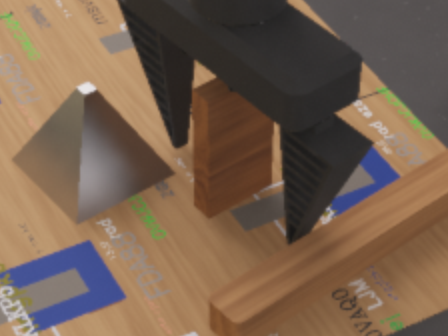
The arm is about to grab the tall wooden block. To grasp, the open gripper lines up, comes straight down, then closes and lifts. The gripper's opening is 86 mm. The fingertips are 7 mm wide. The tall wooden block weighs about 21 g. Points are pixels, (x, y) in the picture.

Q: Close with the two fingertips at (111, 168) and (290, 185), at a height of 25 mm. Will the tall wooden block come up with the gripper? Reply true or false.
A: false
